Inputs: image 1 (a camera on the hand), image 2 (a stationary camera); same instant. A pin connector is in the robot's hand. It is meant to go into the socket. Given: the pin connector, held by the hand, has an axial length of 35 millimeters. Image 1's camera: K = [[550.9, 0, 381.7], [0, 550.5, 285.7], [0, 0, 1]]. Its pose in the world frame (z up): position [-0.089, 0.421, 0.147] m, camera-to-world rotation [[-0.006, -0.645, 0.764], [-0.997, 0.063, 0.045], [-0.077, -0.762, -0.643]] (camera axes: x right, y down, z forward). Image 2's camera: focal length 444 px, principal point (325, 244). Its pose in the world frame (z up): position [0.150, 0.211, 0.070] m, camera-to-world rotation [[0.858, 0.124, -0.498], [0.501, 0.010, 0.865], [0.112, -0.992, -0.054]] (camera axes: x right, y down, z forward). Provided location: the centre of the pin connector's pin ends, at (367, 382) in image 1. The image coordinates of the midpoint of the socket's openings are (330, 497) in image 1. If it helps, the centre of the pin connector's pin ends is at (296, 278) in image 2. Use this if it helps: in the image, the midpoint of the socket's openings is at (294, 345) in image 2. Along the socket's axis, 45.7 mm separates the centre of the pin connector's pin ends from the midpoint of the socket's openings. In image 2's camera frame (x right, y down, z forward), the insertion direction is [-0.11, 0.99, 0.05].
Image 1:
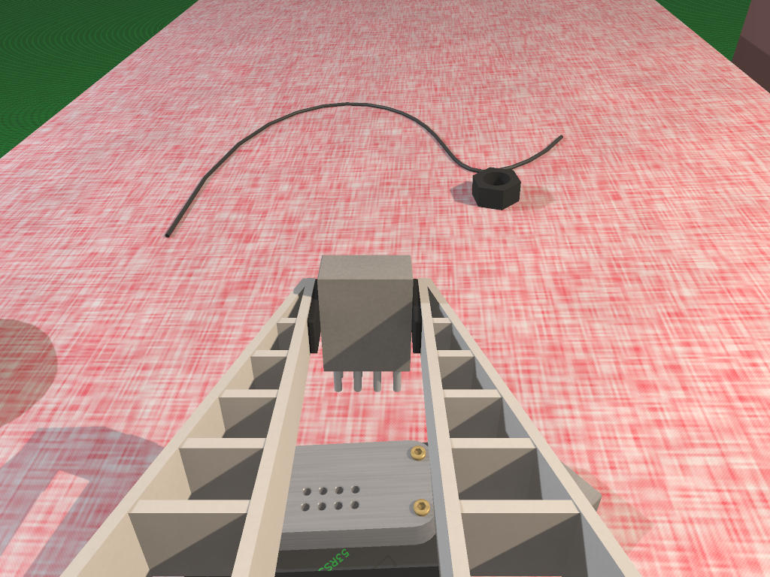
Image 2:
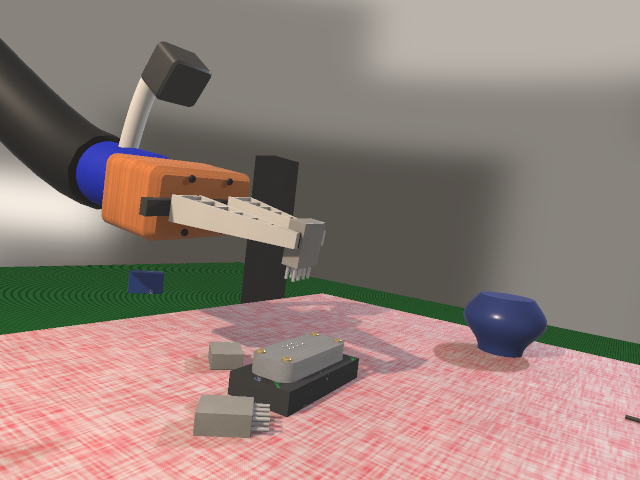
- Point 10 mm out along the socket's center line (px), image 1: (325, 480)
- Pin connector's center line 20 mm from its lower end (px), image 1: (366, 320)
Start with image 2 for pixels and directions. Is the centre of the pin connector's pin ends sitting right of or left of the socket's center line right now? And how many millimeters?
3.0 mm left
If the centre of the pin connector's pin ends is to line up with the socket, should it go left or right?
Right
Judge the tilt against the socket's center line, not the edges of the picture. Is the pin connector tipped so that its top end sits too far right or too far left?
right
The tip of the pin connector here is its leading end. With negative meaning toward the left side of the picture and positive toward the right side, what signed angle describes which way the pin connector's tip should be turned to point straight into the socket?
+5°
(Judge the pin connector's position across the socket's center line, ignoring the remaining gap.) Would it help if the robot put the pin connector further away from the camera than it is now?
Yes
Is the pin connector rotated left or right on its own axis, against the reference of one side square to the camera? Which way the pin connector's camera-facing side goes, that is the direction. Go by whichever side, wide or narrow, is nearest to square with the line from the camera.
Left
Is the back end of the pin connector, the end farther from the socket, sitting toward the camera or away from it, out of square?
Toward the camera
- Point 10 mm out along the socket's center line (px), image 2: (296, 330)
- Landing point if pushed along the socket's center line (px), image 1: (381, 476)
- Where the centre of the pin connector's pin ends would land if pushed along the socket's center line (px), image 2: (288, 353)
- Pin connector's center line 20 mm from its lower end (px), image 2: (303, 246)
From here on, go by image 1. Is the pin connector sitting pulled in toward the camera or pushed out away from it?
Pushed out away from the camera, 3.1 mm.
